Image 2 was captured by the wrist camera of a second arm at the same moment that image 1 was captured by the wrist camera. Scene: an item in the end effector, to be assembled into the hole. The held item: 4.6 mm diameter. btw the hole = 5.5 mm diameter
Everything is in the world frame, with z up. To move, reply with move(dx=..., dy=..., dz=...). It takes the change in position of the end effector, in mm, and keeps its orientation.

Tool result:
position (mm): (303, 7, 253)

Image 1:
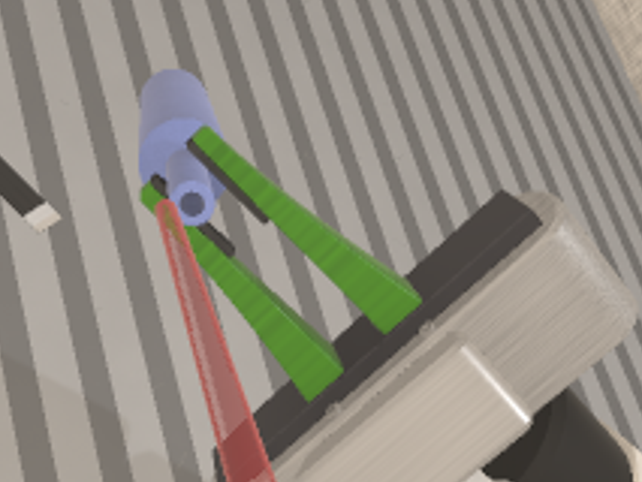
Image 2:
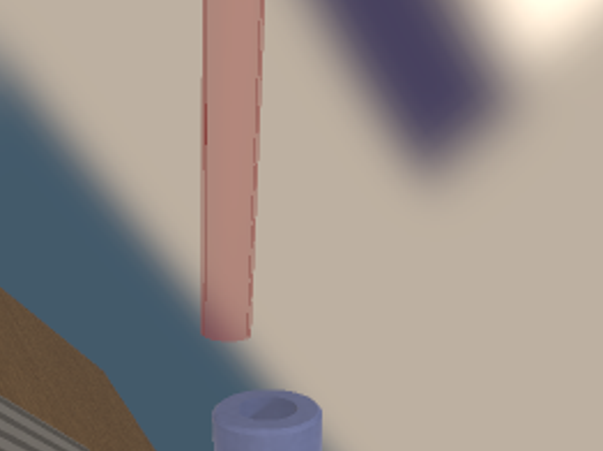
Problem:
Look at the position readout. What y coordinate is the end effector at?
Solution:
7
